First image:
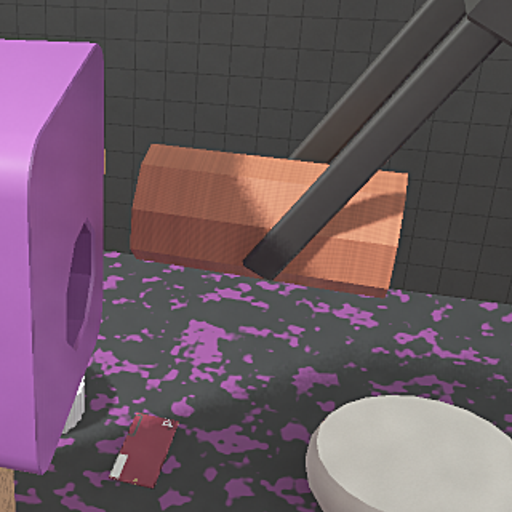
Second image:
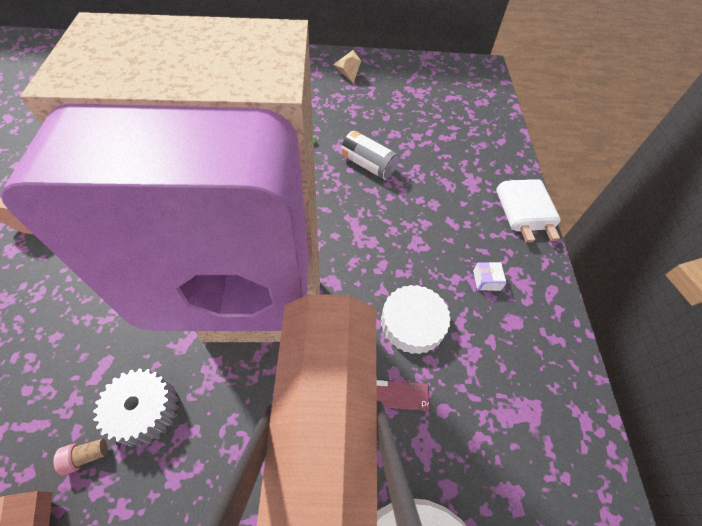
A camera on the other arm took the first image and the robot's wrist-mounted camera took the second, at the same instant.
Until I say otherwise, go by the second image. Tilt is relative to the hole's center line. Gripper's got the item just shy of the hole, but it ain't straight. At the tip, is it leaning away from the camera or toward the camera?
Toward
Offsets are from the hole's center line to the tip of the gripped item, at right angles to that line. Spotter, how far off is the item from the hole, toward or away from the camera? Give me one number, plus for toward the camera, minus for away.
+12 mm
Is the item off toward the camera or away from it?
toward
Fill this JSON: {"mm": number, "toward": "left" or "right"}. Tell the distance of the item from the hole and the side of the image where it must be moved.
{"mm": 39, "toward": "left"}
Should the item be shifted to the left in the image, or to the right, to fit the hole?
It should be shifted to the left.
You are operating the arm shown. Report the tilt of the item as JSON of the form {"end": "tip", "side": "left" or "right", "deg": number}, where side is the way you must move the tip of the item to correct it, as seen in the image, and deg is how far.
{"end": "tip", "side": "left", "deg": 2.5}
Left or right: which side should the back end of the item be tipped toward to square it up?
Right
